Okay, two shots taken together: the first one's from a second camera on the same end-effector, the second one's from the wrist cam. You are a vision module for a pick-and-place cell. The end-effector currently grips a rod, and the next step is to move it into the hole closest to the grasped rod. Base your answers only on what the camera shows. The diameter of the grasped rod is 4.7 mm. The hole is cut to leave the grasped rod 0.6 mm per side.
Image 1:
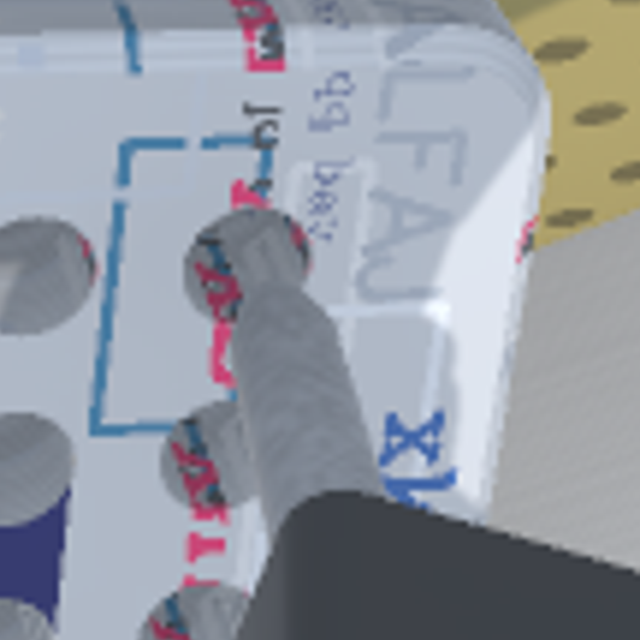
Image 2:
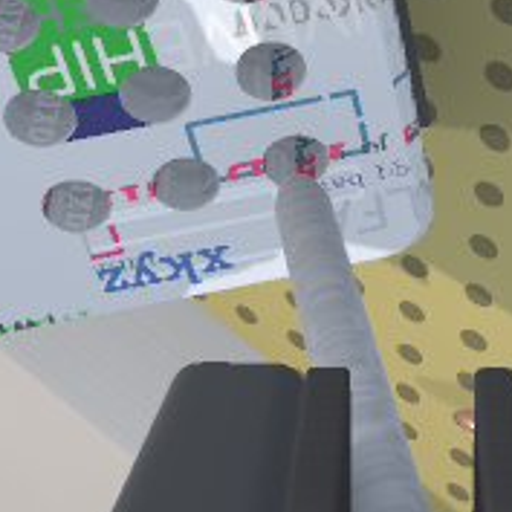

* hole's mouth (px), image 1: (247, 266)
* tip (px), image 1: (275, 314)
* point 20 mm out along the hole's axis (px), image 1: (384, 600)
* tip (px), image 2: (298, 190)
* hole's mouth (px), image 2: (296, 162)
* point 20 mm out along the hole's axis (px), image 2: (304, 331)
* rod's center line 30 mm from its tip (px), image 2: (361, 420)
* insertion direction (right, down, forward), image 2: [-0.10, -0.53, 0.84]
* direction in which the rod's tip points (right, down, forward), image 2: [-0.21, -0.36, 0.91]
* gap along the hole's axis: 3.3 mm
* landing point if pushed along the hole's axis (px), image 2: (296, 165)
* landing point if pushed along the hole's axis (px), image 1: (255, 267)
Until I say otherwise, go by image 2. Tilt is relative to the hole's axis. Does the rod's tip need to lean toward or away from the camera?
It needs to lean toward the camera.
